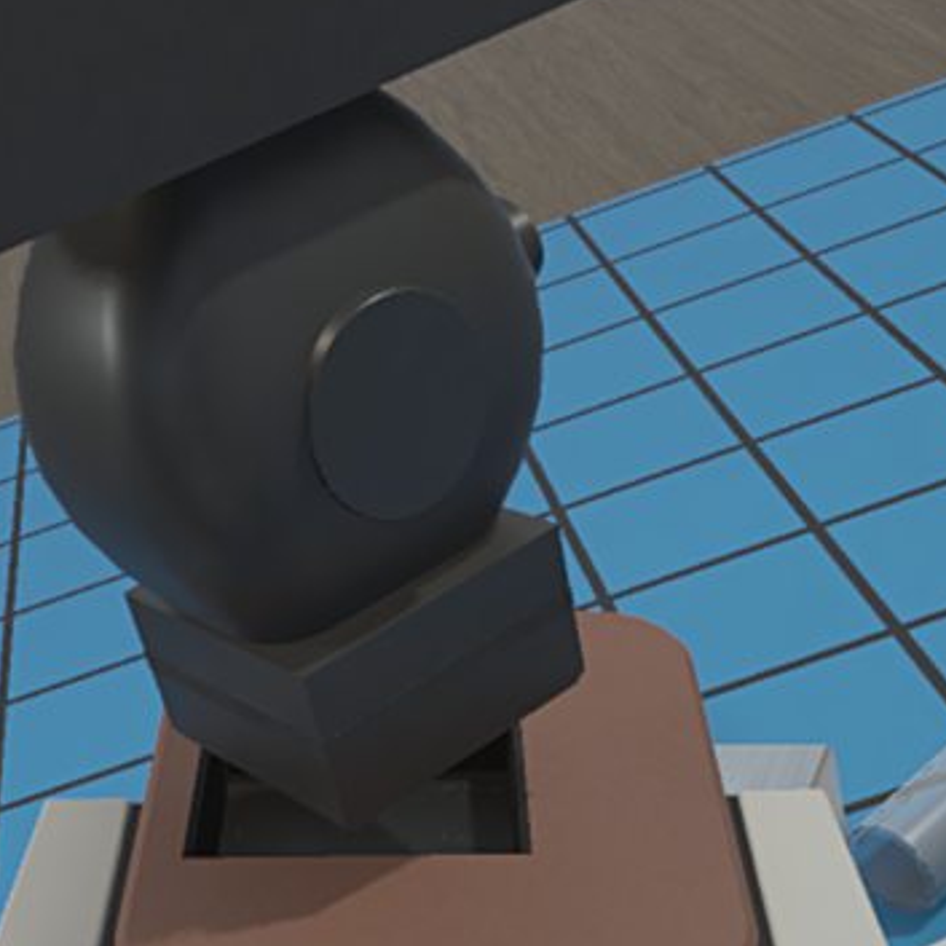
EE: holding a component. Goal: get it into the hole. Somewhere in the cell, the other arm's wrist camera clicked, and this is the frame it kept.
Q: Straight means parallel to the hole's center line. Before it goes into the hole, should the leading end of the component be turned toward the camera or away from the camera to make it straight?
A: away
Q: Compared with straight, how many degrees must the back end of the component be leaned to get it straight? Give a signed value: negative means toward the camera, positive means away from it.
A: -2°
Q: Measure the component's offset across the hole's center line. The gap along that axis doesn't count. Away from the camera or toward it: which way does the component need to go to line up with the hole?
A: away
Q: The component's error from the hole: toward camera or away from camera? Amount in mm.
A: Toward camera, 2.4 mm.
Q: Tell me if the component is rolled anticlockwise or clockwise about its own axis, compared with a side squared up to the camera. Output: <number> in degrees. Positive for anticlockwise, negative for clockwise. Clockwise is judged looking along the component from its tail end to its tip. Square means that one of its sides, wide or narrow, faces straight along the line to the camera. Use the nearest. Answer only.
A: +31
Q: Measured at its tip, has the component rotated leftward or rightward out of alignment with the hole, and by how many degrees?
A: Rightward, 11°
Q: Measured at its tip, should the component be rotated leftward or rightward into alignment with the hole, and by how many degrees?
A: Leftward, 11°
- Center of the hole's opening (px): (361, 757)
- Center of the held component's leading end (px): (376, 711)
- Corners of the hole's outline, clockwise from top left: (220, 677), (509, 673), (523, 849), (190, 853)
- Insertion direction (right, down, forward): [0.02, 0.77, 0.63]
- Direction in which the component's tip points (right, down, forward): [0.22, 0.77, 0.60]
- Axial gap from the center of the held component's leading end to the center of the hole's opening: 5.7 mm
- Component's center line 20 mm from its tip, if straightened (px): (367, 461)
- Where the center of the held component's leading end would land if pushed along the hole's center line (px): (378, 774)
